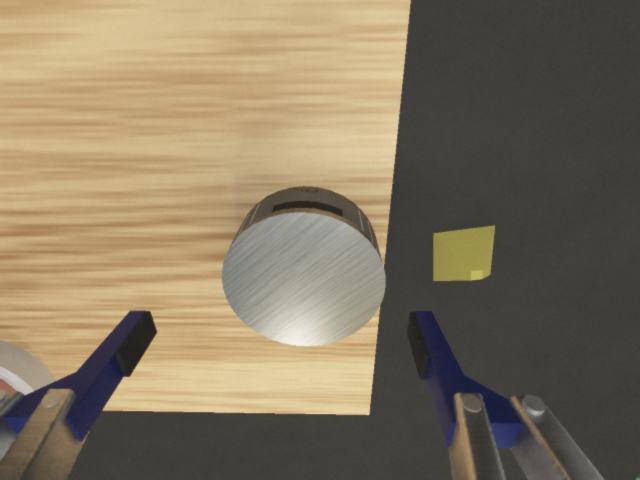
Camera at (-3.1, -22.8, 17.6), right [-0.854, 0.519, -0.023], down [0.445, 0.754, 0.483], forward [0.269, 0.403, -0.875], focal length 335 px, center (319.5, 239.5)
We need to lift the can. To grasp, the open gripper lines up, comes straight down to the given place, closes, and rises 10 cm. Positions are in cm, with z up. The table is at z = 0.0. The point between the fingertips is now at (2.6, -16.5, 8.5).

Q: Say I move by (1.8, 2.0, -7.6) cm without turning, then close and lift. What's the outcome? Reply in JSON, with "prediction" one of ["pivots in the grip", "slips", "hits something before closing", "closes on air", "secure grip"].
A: {"prediction": "hits something before closing"}
